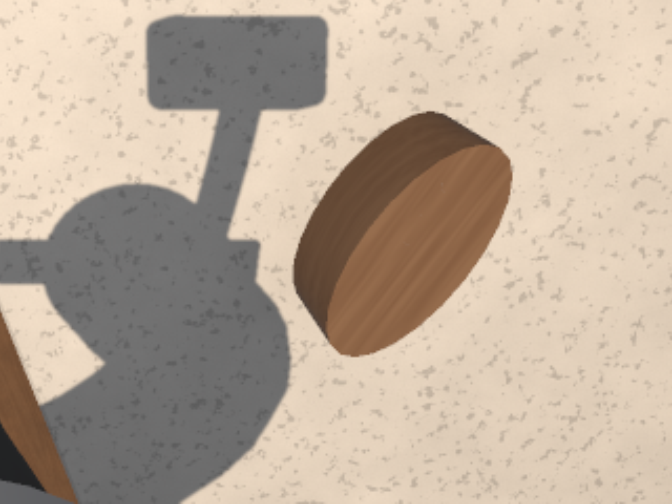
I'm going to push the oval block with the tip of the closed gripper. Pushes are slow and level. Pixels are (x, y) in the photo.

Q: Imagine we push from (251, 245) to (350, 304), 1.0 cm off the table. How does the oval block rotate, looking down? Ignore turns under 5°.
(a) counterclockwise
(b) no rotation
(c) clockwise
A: a
